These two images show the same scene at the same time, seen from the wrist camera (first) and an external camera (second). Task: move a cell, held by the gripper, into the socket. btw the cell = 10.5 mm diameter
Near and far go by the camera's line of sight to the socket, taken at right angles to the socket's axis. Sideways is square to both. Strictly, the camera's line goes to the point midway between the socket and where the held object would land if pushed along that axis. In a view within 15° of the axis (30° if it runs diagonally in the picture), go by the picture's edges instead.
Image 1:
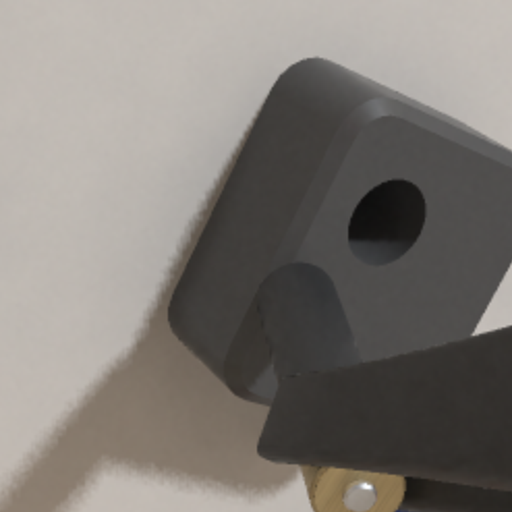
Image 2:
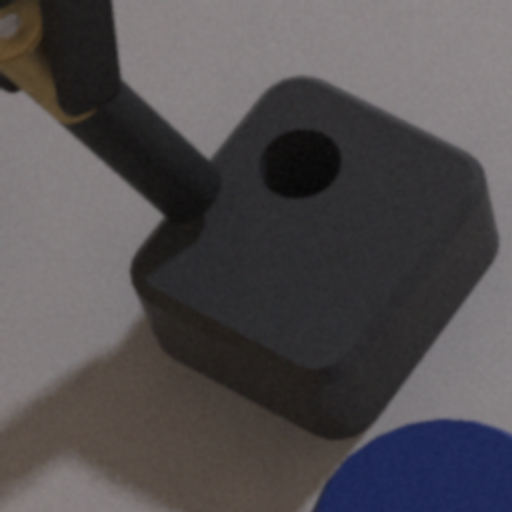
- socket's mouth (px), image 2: [300, 163]
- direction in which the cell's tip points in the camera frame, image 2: [0.40, 0.44, 0.81]
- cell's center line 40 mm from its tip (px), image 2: [30, 46]
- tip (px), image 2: [192, 193]
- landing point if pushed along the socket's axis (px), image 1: [288, 291]
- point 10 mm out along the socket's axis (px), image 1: [430, 253]
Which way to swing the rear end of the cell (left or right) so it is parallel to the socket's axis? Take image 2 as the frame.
right
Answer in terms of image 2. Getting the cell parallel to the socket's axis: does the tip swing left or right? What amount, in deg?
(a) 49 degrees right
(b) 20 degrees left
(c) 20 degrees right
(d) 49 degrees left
b
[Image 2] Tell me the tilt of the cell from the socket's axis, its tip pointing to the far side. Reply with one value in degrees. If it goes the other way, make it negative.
-8
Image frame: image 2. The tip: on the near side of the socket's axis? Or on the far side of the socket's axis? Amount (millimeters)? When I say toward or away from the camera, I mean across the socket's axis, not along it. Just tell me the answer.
near side, 0.4 mm
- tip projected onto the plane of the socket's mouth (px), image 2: [195, 200]
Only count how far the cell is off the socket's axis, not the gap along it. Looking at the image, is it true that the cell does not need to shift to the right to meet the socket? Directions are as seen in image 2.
No
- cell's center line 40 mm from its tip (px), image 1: [351, 471]
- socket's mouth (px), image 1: [387, 223]
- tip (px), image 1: [295, 297]
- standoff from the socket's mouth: 1.9 mm
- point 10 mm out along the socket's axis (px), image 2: [288, 126]
